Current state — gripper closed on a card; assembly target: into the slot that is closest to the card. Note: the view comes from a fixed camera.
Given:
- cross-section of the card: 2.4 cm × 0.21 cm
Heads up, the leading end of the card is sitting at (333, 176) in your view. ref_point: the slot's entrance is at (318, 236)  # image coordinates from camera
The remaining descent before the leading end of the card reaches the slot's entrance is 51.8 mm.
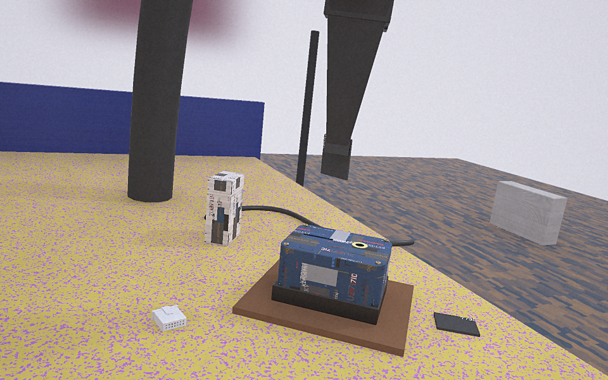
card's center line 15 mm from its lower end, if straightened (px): (336, 157)
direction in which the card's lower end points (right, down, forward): [-0.08, 0.94, 0.32]

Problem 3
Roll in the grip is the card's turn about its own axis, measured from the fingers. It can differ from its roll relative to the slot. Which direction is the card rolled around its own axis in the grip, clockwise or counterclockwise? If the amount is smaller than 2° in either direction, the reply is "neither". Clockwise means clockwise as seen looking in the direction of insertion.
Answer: clockwise

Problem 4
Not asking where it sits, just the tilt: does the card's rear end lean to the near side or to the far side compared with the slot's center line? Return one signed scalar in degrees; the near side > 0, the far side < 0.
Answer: 5

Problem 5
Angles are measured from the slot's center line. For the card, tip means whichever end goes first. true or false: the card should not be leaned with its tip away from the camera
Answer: true

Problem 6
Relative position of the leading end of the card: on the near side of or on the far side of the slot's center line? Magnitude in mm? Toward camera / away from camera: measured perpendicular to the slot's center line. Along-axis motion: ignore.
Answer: Unclear from this view: somewhere between 3.0 mm to the near side and 7.0 mm to the far side. A closer look or another angle would help.
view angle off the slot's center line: 70°

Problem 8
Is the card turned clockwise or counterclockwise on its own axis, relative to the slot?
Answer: clockwise

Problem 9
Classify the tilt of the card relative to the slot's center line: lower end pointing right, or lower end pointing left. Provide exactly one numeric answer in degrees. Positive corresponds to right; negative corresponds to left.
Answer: 1
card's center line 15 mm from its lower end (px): (335, 158)
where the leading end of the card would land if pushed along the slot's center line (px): (326, 238)
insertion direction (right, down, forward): [-0.10, 0.97, 0.24]
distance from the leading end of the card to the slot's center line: 7.2 mm
